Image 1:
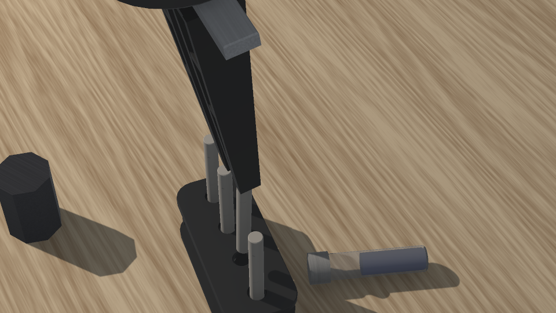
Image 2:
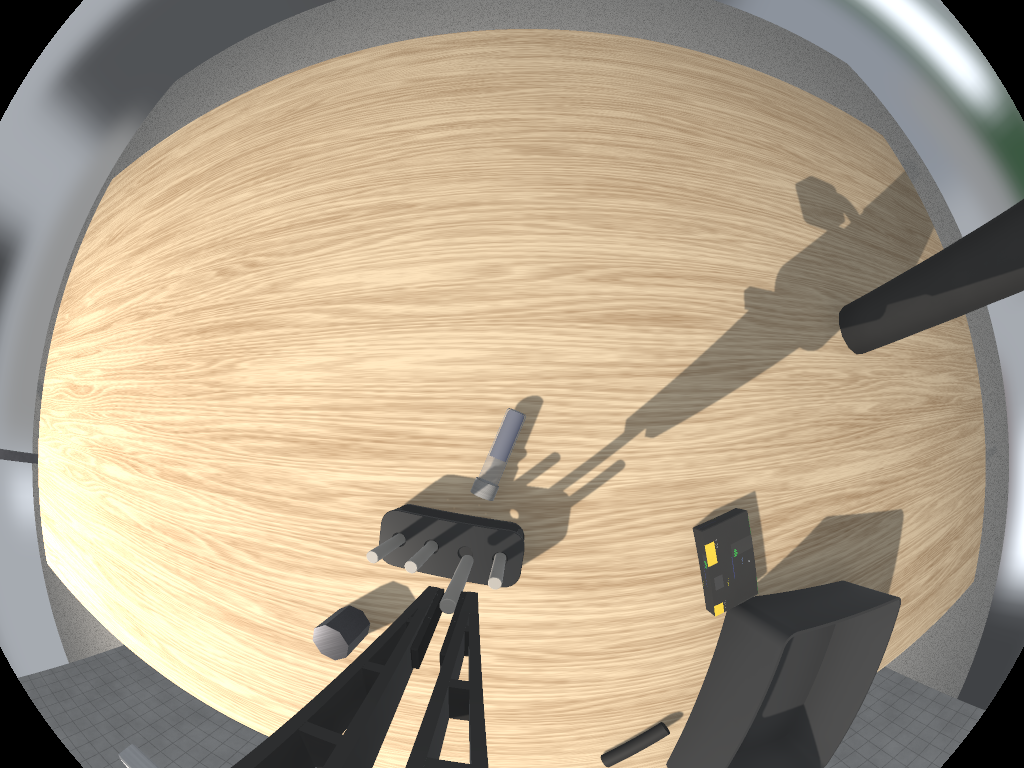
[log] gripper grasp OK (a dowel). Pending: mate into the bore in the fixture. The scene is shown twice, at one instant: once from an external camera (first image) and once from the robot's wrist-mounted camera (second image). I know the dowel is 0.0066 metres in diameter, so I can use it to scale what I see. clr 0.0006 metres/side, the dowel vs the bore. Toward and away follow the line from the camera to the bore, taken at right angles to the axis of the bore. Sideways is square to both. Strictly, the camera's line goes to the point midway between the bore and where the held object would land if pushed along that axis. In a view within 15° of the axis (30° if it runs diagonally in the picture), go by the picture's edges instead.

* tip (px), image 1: (243, 248)
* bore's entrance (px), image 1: (241, 258)
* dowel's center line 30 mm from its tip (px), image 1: (244, 207)
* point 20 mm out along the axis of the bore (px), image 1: (240, 232)
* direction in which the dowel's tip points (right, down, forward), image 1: [-0.03, 0.65, 0.76]
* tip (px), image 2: (467, 560)
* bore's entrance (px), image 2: (465, 553)
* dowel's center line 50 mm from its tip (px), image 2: (454, 591)
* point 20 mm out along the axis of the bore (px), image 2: (459, 563)
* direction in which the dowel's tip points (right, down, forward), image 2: [-0.01, 0.21, 0.98]
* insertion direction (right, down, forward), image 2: [0.03, 0.19, 0.98]
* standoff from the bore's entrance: 12.0 mm
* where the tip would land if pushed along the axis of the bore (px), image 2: (470, 554)
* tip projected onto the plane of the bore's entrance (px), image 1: (244, 263)
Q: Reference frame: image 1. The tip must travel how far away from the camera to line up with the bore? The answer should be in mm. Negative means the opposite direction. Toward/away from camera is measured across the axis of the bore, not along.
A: +3.0
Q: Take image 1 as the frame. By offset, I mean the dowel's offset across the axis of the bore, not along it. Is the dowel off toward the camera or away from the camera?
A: toward the camera
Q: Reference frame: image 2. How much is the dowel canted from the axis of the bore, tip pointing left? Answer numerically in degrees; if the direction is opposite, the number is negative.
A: +1
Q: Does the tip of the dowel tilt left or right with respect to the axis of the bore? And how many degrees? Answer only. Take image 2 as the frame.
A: left, 1 degree
